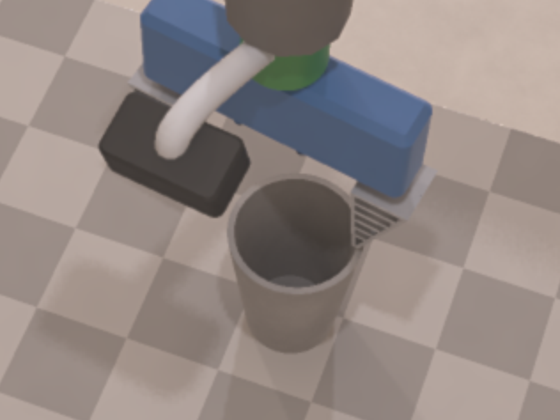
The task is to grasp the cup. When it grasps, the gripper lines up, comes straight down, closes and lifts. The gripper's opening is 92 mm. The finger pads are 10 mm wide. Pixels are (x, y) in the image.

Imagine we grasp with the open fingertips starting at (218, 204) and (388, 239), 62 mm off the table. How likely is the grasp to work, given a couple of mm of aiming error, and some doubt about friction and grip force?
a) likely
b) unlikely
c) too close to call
c
